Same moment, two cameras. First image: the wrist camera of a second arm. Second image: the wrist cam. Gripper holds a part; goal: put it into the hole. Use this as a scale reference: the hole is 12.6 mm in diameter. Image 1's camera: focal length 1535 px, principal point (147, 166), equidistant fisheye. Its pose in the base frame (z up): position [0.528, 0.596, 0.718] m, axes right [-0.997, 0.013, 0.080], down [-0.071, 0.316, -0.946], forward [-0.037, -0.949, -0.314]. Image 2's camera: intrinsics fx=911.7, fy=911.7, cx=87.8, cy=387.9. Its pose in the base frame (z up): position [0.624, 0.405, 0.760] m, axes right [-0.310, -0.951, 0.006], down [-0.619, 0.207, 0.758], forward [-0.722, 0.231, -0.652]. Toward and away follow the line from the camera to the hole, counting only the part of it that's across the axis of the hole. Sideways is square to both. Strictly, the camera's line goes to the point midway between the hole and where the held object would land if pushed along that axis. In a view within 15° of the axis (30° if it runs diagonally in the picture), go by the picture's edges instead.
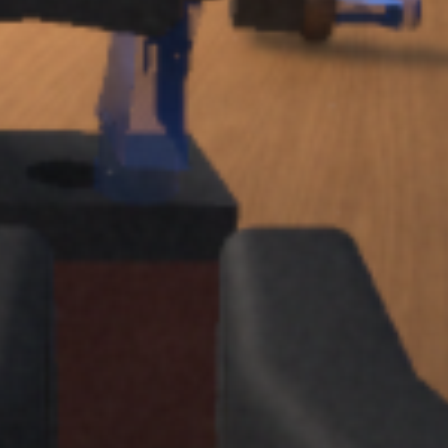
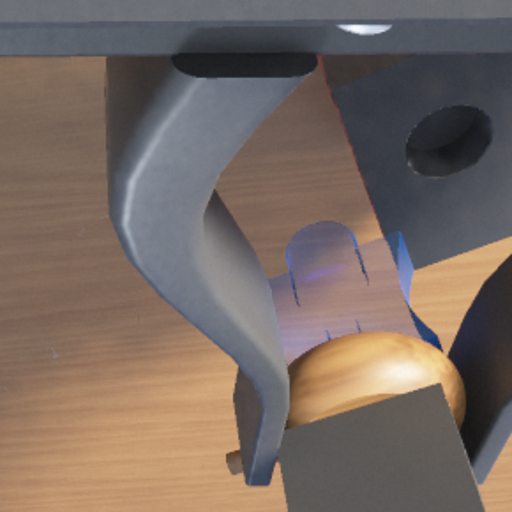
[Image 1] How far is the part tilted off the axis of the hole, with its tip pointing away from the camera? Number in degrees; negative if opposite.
0.0
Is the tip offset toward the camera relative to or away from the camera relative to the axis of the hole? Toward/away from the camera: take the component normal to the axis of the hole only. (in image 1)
Toward
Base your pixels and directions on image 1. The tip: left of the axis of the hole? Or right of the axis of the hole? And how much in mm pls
9.8 mm right
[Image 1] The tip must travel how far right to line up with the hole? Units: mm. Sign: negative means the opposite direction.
-9.8
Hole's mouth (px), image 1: (68, 173)
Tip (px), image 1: (135, 191)
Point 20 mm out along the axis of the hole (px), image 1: (77, 44)
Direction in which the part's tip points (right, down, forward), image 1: [-0.08, 0.95, 0.31]
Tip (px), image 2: (320, 247)
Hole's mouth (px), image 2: (448, 143)
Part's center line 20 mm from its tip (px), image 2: (343, 337)
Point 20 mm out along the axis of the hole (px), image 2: (487, 228)
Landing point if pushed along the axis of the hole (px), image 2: (314, 225)
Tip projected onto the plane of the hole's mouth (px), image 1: (132, 228)
